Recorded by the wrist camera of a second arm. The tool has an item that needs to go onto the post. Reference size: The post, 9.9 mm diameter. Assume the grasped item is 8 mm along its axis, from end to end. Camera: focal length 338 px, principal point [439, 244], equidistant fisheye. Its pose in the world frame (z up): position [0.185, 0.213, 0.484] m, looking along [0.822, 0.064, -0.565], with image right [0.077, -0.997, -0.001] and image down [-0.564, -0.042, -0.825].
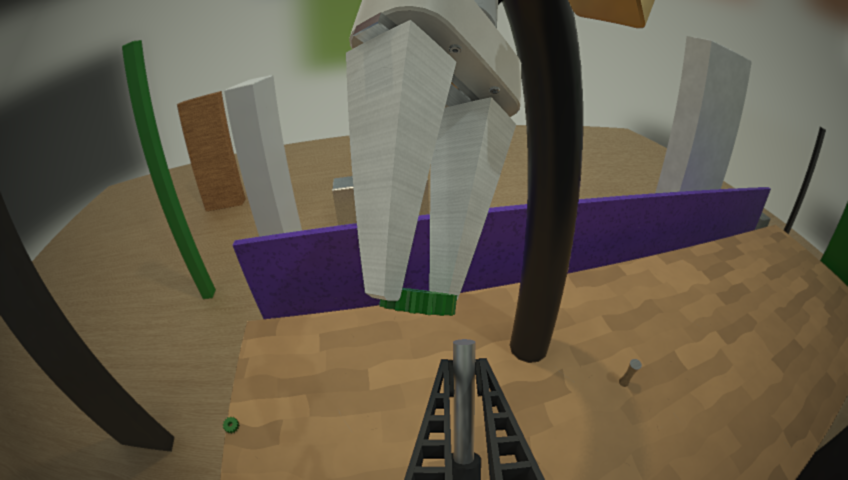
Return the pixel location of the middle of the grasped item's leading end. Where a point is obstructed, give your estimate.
[417, 310]
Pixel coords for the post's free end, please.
[464, 342]
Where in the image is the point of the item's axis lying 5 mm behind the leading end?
[418, 297]
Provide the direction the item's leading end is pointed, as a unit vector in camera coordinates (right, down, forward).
[-0.11, 0.99, -0.11]
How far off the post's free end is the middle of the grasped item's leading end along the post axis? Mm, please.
17 mm
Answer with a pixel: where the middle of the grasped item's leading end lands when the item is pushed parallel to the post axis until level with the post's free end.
[418, 350]
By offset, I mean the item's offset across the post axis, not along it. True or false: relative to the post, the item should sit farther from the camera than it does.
True
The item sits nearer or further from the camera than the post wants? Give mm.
Nearer, 12 mm.
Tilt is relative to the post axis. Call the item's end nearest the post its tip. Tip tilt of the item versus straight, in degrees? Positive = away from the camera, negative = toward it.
-5°
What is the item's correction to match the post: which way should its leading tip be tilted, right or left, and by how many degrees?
Right, 8 degrees
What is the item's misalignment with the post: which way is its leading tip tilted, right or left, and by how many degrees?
Left, 8 degrees
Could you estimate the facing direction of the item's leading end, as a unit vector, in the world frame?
[-0.66, 0.06, -0.75]
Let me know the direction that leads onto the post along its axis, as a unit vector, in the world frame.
[-0.58, -0.06, -0.82]
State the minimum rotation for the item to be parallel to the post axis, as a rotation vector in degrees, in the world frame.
[-6, -6, 4]
